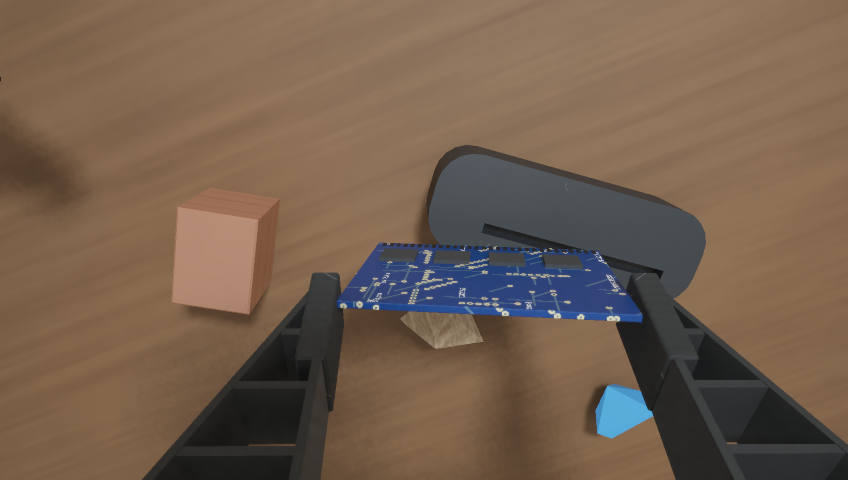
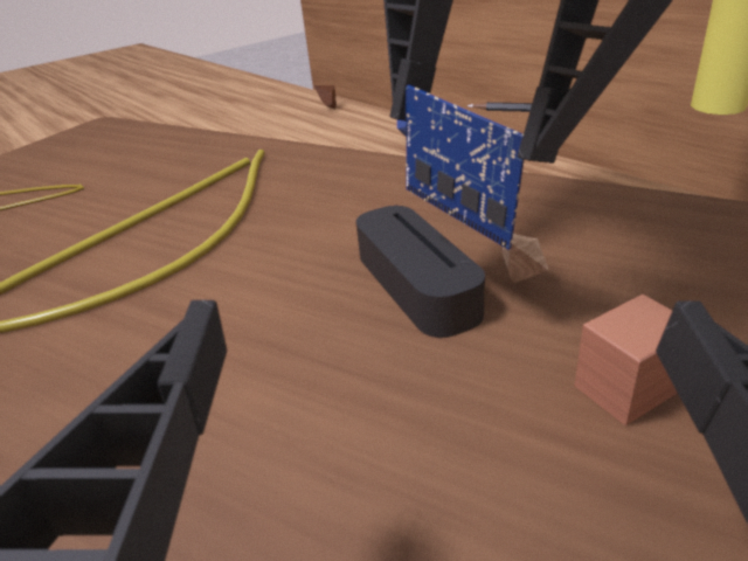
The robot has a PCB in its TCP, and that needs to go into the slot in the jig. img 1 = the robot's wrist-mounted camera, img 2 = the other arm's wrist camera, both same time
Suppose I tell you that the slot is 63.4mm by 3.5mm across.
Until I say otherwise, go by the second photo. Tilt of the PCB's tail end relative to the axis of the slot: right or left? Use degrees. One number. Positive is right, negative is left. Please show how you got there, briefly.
Leading end at [454, 217]
30 mm back along its center line: [459, 155]
If it were straight, that would be at [454, 151]
The difference has a component of 4.5 px right
At about 2.5 px/mm, that's 4.5 / 2.5 = 1.8 mm
Its tail end leans asin(1.8 / 30) = 3° that way, so its leading end points left
Answer: 3
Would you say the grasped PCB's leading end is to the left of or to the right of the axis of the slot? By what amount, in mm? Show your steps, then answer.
Leading end at [454, 217], slot at [421, 238]
Gap along the axis ≈ 27.4 mm
Pushed straight in, it lands at [455, 270]
Its miss has a component of 32.7 px right
Scale that way ≈ 2.07 px/mm
Offset = 32.7 / 2.07 = 15.8 mm
Answer: 15.8 mm right
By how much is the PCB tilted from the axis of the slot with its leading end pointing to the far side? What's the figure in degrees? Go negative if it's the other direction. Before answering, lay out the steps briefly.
If it were straight, the PCB would be seen about 62° from end-on
It's seen about 55° from end-on
Its tail end leans 62 - 55 = 7° to the near side, so its leading end points to the far side
Answer: 7
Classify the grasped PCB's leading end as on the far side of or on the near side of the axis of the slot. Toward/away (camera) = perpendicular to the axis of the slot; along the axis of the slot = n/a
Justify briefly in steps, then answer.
The second photo: leading end at [454, 217], slot at [421, 238]
The first photo: leading end at [486, 248], slot at [573, 252]
Let g be the gap along the axis, d the offset away from the second photo's camera, and s the offset to the right in the second photo
s ≈ 15.8 mm
In the second photo it looks 8.3 mm out along the axis: 0.87 g + 0.5 d - 0.02 s = 8.3
In the first photo it looks -16.3 mm out along the axis: 0.39 g + 0.92 d + 0.06 s = -16.3
Solving: g = 27.3 mm, d = -30.3 mm
Answer: near side
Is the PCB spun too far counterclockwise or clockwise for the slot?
Counterclockwise
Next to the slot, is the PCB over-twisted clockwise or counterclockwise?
counterclockwise
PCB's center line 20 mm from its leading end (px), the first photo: [486, 269]
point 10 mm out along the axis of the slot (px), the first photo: [581, 261]
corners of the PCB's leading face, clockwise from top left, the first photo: [382, 242], [593, 250], [593, 255], [382, 247]
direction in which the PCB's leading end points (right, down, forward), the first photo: [0.11, -0.24, 0.97]
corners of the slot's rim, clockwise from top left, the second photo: [391, 214], [397, 212], [457, 266], [450, 268]
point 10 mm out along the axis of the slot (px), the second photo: [420, 220]
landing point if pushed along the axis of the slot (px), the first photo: [476, 224]
